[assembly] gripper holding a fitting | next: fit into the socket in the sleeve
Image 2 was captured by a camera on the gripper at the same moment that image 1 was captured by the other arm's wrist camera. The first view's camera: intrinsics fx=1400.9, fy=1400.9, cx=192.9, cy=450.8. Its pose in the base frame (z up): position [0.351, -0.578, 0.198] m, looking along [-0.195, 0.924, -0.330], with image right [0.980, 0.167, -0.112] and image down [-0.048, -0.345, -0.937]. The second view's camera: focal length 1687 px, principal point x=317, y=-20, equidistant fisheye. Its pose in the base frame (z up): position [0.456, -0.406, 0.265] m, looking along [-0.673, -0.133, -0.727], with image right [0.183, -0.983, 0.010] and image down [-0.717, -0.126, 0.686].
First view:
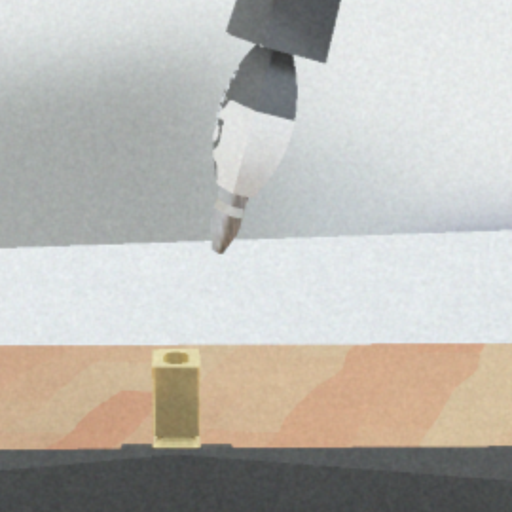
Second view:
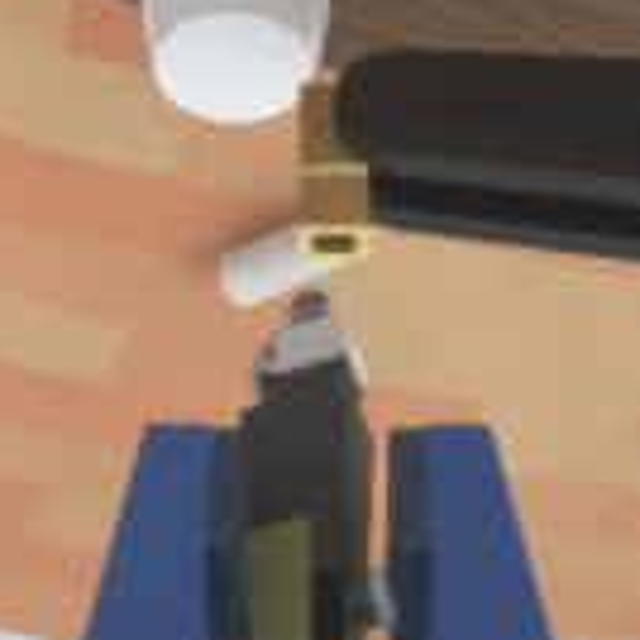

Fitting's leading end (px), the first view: x=217, y=251
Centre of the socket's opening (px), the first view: x=176, y=357
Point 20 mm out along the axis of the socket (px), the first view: x=174, y=172
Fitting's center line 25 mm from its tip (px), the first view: x=283, y=18
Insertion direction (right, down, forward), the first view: [0.00, 0.95, 0.32]
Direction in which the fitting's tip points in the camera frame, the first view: [-0.27, 0.91, 0.31]
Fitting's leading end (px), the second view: x=308, y=293
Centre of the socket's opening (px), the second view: x=334, y=243
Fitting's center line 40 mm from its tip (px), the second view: x=306, y=565
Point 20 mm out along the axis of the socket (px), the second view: x=336, y=393
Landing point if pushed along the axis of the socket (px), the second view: x=309, y=212
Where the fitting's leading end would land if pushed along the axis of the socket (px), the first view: x=217, y=351
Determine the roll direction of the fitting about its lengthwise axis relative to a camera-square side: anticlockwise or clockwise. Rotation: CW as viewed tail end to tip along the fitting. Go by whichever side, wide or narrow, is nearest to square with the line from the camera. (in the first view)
Anticlockwise
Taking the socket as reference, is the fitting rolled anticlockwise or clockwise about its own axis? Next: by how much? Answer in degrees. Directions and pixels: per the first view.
Anticlockwise, 20°
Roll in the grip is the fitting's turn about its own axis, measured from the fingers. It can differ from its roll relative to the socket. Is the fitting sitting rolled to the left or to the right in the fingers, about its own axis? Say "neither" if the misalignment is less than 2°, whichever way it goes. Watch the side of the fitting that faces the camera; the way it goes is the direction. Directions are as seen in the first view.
Right
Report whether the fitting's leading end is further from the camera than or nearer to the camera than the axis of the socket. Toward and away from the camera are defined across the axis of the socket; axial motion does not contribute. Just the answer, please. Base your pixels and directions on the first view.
Further
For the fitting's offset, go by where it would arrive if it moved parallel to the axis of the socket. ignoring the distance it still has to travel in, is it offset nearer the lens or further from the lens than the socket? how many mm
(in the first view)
further from the lens, 2.7 mm
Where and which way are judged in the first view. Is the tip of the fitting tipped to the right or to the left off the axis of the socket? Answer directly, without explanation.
Left
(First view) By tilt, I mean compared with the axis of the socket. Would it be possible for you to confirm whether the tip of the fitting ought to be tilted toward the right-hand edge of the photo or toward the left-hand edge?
It ought to be tilted toward the right-hand edge.
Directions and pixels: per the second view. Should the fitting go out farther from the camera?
Yes
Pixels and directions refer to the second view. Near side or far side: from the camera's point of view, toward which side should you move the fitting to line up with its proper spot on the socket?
Far side
